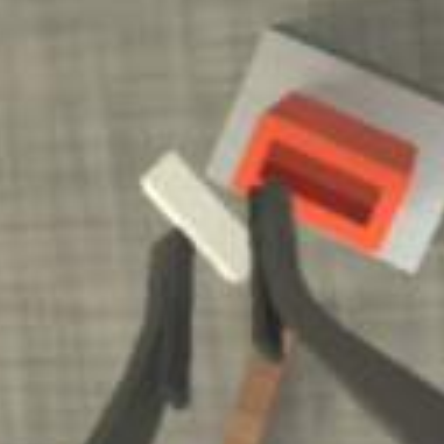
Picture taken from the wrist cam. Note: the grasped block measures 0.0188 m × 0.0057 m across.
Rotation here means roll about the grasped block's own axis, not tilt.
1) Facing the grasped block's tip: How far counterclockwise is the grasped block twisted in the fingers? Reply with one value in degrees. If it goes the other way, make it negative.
-16
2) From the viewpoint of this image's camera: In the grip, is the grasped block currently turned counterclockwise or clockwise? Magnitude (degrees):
counterclockwise, 16°
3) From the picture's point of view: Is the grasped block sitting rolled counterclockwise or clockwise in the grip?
counterclockwise
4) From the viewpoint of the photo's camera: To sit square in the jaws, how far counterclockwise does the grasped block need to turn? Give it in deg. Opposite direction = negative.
-16
